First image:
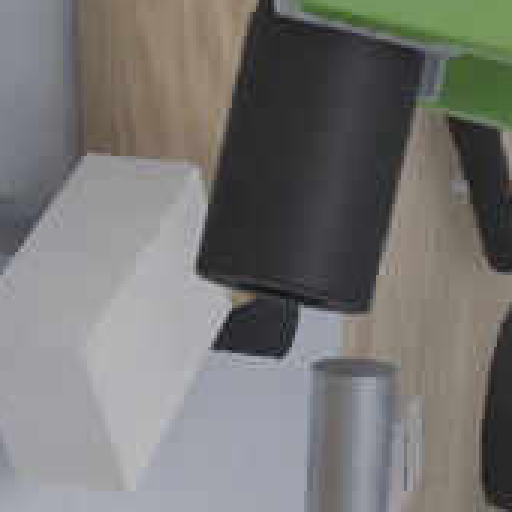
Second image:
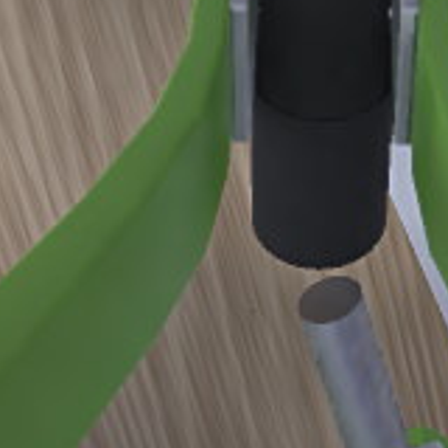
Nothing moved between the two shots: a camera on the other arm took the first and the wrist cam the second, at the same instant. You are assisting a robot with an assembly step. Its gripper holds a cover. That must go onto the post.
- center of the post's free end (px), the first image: (354, 367)
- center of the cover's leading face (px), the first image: (281, 294)
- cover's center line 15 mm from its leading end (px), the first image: (323, 105)
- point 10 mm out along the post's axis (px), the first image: (361, 241)
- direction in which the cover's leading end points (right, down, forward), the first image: [-0.21, 0.98, 0.02]
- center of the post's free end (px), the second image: (329, 299)
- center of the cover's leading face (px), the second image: (319, 217)
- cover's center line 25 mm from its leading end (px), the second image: (324, 30)
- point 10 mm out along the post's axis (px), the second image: (303, 220)
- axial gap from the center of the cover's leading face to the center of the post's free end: 6 mm
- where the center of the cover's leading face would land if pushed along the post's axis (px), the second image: (332, 259)
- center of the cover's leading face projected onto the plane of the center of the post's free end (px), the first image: (279, 363)
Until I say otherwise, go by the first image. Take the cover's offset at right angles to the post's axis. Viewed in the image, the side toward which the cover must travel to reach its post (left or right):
Right
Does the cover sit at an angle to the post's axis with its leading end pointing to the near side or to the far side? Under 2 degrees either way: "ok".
near side
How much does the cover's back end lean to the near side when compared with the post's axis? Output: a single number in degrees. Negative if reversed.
-16.6
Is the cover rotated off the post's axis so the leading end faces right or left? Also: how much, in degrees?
left, 9.5 degrees
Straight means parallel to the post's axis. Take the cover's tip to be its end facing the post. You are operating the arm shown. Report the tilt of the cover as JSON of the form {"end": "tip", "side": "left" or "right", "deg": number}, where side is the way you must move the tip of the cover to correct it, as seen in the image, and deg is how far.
{"end": "tip", "side": "right", "deg": 9.5}
